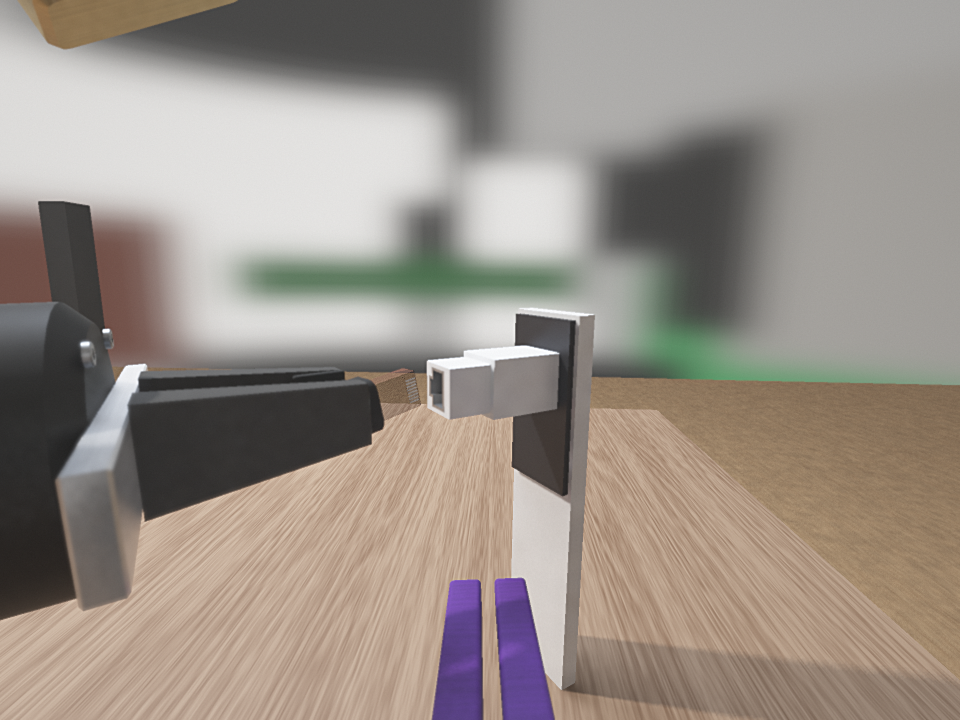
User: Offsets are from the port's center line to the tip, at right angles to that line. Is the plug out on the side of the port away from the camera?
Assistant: No
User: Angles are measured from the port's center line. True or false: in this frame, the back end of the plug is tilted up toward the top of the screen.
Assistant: False
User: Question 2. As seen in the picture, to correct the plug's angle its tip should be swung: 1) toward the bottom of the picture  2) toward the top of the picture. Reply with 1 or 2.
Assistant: 1
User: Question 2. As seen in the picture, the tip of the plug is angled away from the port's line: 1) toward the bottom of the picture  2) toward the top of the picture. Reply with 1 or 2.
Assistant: 2
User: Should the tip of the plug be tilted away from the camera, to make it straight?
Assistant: No
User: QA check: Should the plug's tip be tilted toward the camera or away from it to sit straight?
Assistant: The tip should be tilted 7° toward the camera.
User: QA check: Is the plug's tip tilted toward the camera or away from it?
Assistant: The tip is tilted 7° away from the camera.
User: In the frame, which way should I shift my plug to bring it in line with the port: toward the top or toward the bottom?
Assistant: bottom
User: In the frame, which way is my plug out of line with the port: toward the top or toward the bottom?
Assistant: top
